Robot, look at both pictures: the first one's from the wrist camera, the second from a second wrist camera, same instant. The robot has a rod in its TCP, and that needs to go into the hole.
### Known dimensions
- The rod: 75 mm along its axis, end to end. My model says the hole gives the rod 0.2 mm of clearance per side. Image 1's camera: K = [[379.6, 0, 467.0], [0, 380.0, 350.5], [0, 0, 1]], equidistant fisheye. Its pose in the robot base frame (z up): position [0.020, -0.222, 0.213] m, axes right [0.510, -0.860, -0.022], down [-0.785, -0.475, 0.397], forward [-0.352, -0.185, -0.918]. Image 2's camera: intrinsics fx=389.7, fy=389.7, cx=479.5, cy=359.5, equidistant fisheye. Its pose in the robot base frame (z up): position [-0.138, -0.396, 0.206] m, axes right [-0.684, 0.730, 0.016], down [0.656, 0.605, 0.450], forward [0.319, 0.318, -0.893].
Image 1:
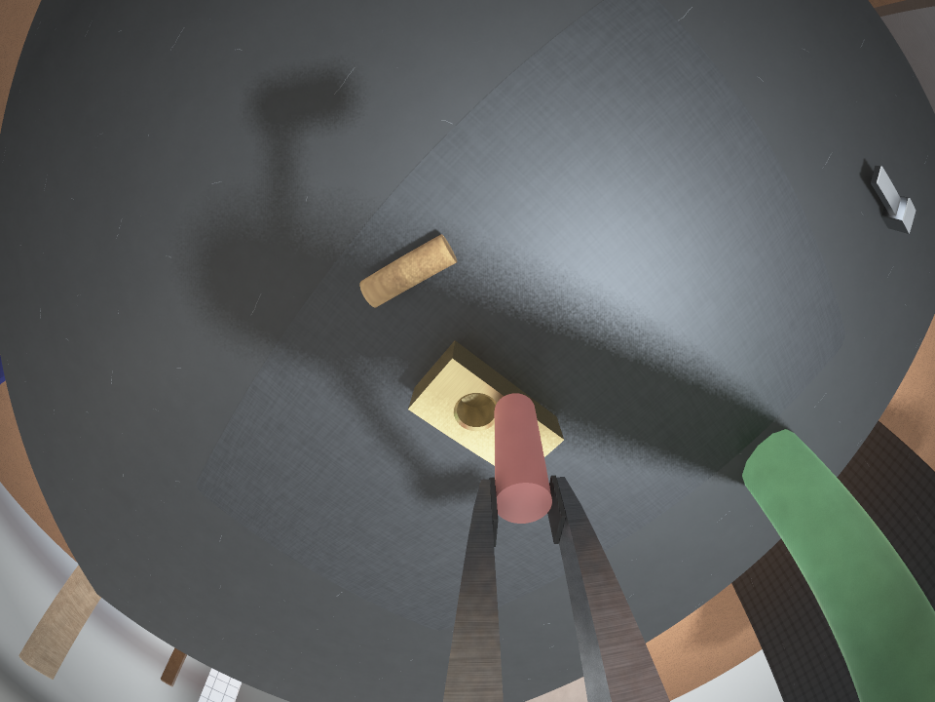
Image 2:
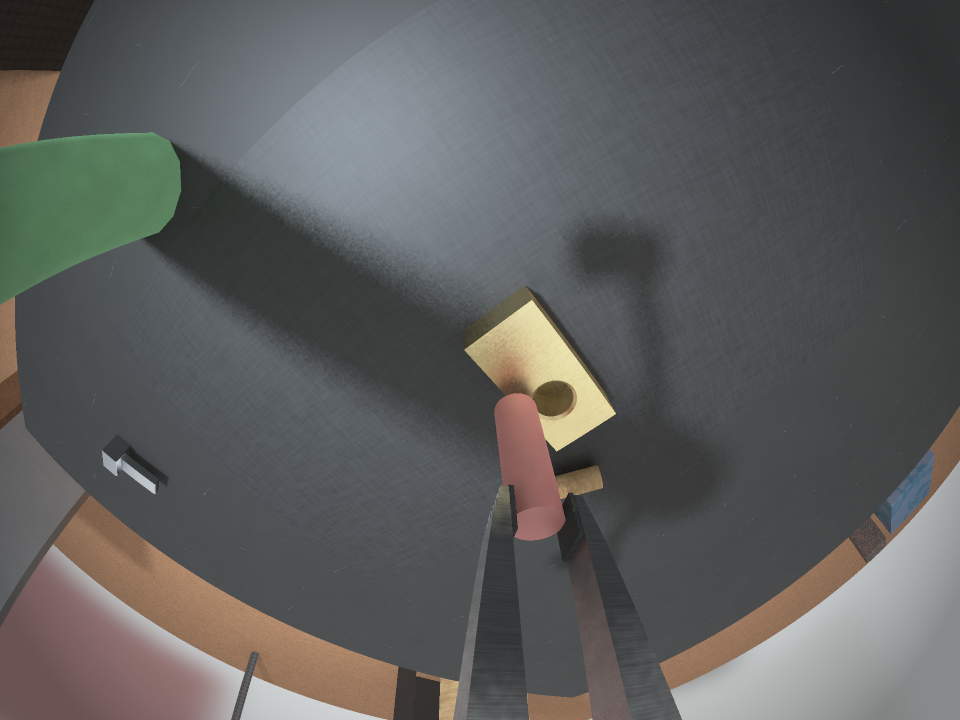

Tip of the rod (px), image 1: (514, 411)
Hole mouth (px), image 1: (476, 412)
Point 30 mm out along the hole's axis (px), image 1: (476, 443)
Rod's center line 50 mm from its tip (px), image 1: (520, 466)
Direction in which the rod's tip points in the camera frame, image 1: [0.06, -0.35, 0.93]
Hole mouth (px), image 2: (553, 401)
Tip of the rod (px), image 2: (515, 410)
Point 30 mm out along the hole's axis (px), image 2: (564, 434)
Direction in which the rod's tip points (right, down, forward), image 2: [-0.04, -0.50, 0.87]
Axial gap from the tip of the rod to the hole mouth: 7.3 mm
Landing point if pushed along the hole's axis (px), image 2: (514, 403)
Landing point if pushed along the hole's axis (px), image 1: (513, 404)

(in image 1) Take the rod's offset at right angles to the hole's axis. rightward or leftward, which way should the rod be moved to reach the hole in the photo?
leftward

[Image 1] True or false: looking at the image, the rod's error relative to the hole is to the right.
True

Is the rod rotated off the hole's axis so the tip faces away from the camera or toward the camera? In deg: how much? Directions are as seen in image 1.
Away, 3 degrees

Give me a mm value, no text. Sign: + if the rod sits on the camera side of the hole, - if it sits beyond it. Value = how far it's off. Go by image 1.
3.5

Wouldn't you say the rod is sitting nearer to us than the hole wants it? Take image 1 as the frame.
Yes

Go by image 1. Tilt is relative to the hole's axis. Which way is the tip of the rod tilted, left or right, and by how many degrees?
Right, 2 degrees

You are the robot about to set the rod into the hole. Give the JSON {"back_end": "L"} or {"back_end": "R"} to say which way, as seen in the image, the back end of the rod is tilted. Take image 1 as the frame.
{"back_end": "L"}
